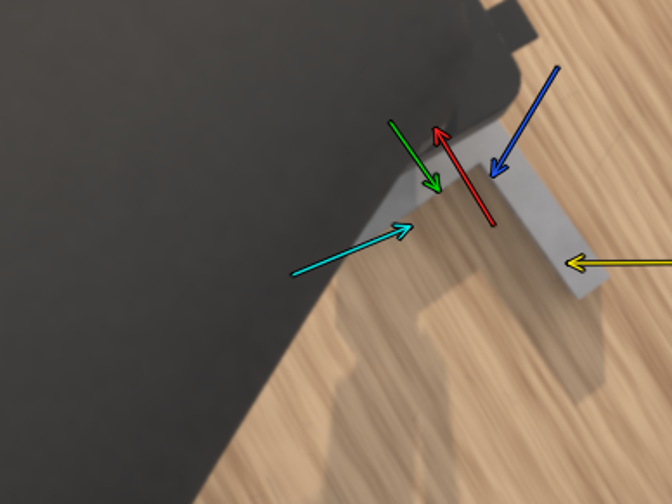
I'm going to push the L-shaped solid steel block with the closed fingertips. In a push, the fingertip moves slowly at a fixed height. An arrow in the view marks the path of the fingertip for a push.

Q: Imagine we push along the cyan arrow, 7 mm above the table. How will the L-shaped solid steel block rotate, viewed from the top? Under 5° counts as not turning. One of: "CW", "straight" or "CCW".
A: straight
